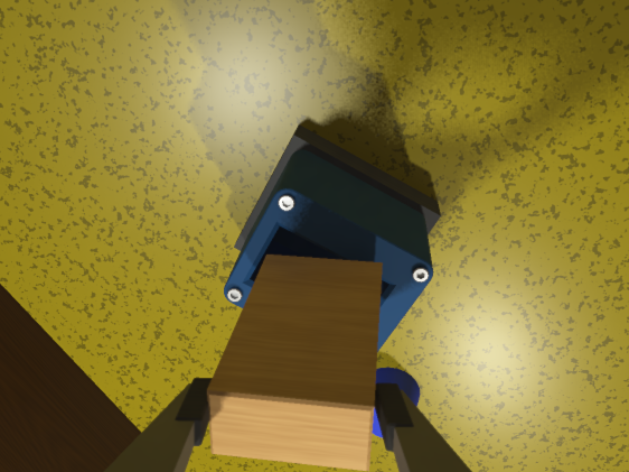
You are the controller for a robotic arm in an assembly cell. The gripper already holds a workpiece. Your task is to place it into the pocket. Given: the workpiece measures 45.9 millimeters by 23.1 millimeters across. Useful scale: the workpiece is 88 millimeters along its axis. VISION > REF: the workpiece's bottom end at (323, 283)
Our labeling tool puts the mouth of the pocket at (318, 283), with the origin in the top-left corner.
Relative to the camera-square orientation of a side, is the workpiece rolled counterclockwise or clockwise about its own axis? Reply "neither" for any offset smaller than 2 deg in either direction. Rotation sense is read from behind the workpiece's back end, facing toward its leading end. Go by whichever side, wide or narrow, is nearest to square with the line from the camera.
counterclockwise
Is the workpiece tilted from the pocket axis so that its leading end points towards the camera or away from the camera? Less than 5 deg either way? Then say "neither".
neither
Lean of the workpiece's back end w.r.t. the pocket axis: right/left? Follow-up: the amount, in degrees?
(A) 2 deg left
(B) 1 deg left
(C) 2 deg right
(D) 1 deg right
A
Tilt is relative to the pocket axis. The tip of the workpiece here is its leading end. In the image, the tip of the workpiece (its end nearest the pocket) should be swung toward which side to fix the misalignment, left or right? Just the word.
left
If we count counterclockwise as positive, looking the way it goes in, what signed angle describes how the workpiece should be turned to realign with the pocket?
-27°
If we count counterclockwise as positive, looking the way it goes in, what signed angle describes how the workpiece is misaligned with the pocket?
27°
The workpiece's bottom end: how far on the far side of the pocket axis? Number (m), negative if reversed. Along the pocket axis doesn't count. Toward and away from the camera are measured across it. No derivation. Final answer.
-0.0047
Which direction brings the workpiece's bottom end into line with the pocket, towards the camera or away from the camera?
away
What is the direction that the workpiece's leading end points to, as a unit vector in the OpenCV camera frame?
[0.14, -0.43, 0.89]
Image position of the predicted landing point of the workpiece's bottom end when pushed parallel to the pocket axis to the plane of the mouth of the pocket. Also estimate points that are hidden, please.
(324, 275)
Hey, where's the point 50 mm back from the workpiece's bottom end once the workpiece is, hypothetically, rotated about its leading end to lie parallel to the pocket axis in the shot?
(310, 356)
